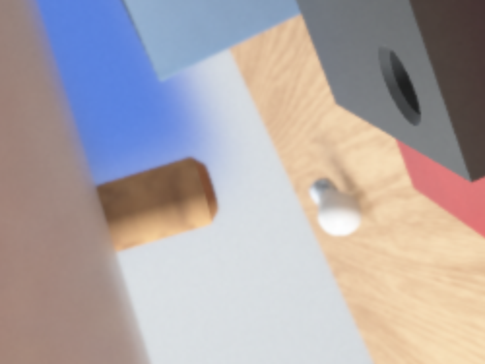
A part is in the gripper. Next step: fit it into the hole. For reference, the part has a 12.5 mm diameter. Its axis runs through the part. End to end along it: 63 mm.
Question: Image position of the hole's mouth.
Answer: (399, 85)

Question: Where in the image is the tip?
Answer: (211, 187)

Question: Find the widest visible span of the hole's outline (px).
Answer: 72 px

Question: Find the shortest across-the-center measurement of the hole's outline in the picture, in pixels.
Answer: 20 px

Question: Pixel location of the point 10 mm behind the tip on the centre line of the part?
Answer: (156, 203)

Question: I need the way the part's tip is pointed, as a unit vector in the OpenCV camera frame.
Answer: [0.95, -0.29, -0.08]

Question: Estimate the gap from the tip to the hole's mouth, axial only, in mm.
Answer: 36.9 mm

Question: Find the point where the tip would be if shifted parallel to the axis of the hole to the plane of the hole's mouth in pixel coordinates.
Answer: (415, 95)

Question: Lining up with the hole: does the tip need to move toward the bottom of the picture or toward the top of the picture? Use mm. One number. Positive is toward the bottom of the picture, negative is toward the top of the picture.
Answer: -2.7

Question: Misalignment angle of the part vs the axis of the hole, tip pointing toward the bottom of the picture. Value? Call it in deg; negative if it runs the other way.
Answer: 8

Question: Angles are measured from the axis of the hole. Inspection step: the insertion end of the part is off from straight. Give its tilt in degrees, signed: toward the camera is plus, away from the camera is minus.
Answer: -4°

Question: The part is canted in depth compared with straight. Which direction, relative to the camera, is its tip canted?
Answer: Away from the camera

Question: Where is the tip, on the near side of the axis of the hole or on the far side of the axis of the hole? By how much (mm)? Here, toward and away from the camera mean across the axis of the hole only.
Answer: near side, 6.5 mm

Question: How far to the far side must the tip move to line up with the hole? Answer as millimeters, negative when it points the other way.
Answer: 6.5
